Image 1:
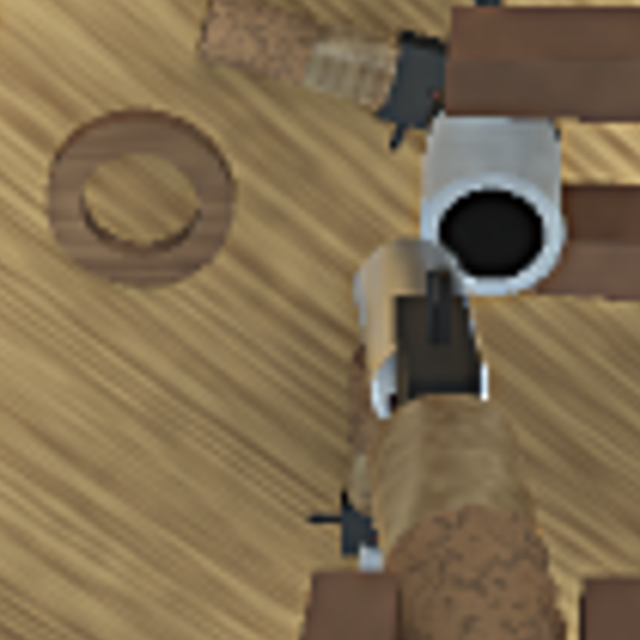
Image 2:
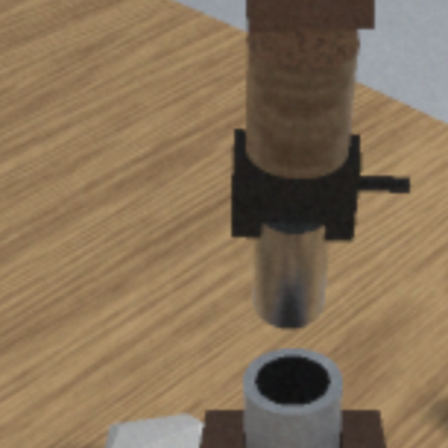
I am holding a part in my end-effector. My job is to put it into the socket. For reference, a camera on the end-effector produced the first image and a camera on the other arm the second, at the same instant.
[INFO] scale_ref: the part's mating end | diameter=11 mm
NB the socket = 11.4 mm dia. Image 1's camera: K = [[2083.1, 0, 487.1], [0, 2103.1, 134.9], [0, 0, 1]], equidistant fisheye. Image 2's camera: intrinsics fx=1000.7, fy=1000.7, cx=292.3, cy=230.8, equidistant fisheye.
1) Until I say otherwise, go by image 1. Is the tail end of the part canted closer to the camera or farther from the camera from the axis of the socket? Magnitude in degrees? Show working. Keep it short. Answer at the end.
If it were straight, the part would be seen about 34° from end-on
It's seen about 32° from end-on
Its tail end leans 34 - 32 = 2° closer to the camera, so its tip points farther from the camera
Final answer: Closer, 2°
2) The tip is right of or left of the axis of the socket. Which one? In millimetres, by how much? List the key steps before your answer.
Tip at x=409, y=281, socket at x=491, y=235
Gap along the axis ≈ 8.2 mm
Pushed straight in, it lands at x=412, y=238
Its miss has a component of 78.5 px left
Scale that way ≈ 9.51 px/mm
Offset = 78.5 / 9.51 = 8.3 mm
Final answer: Left, 8.3 mm
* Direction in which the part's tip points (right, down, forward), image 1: [-0.13, -0.46, 0.88]
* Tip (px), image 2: x=288, y=304
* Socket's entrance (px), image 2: x=292, y=380
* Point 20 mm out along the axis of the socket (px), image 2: x=292, y=273
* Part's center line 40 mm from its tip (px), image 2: x=300, y=85
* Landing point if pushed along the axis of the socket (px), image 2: x=288, y=345
